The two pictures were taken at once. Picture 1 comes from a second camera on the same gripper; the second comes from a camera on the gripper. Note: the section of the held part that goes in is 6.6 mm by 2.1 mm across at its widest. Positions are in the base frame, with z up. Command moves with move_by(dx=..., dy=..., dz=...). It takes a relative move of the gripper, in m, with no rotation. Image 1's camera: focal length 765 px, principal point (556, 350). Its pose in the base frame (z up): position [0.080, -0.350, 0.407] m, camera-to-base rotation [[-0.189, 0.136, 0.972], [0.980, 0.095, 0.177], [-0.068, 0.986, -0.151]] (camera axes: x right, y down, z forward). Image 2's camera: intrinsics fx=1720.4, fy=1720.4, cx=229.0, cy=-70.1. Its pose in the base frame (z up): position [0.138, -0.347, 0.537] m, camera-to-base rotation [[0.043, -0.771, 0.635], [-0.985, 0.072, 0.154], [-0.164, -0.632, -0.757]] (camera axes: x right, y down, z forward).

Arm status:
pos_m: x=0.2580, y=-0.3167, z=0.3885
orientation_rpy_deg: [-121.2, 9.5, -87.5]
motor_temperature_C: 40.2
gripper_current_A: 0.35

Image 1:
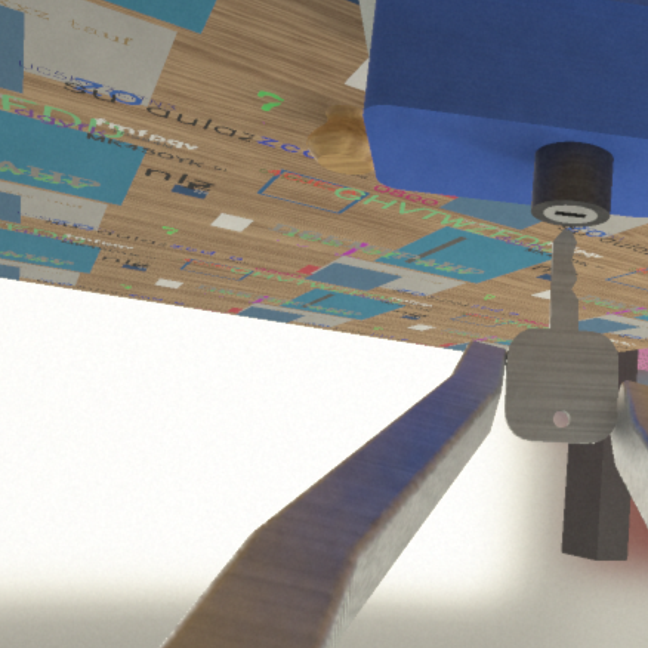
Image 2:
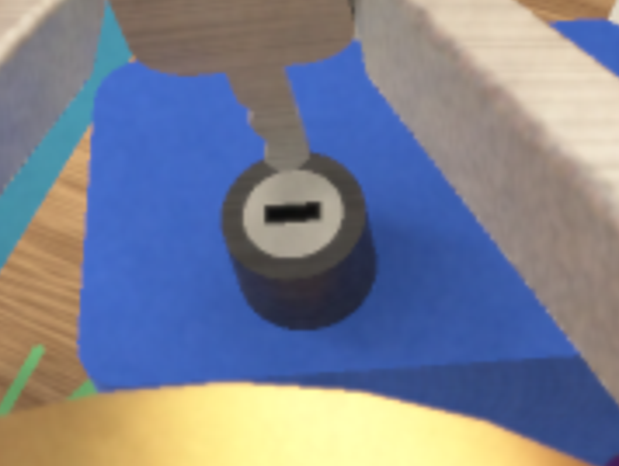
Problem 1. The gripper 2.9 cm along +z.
move_by(dx=0.0000, dy=0.0000, dz=0.0290)
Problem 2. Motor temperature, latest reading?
40.2 C
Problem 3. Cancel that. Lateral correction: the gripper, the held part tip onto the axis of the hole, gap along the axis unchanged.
move_by(dx=-0.0058, dy=-0.0005, dz=0.0000)
